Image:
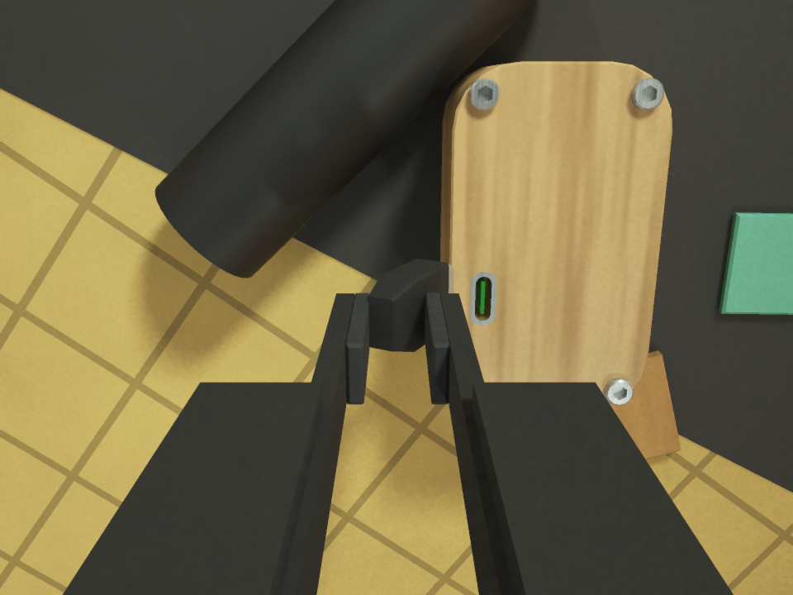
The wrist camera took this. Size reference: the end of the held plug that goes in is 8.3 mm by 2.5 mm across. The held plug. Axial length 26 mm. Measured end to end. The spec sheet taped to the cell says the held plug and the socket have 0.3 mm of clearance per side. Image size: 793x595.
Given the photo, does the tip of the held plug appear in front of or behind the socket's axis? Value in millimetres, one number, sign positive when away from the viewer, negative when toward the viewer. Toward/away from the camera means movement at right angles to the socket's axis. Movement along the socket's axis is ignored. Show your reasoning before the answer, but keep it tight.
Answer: Tip at [448, 284], socket at [483, 298]
Gap along the axis ≈ 0.6 mm
Pushed straight in, it lands at [447, 283]
Its miss has a component of 25.3 px toward the viewer
Scale that way ≈ 4.97 px/mm
Offset = 25.3 / 4.97 = 5.1 mm
=> -5.1
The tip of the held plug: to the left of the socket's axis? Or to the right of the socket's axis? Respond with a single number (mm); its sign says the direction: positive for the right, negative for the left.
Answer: -5.6
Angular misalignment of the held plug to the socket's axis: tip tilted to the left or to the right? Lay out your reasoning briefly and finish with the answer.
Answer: Tip at [448, 284]
20 mm back along its center line: [398, 313]
If it were straight, that would be at [456, 317]
The difference has a component of 54.0 px to the left
At about 6.02 px/mm, that's 54.0 / 6.02 = 9.0 mm
Its tail end leans asin(9.0 / 20) = 27° that way, so its tip points to the right
=> right
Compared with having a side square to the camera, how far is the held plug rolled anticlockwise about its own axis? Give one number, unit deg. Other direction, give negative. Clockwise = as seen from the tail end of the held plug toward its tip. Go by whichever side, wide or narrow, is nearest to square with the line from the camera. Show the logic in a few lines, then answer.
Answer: Across its tip, its midline runs from [447, 304] to [448, 263]
Square to the camera, that would run from [458, 303] to [437, 265]
So it's rolled about 35° clockwise
=> -35
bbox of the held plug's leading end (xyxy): [441, 263, 454, 305]
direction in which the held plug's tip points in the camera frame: [0.47, -0.26, 0.84]
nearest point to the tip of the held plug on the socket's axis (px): [483, 299]
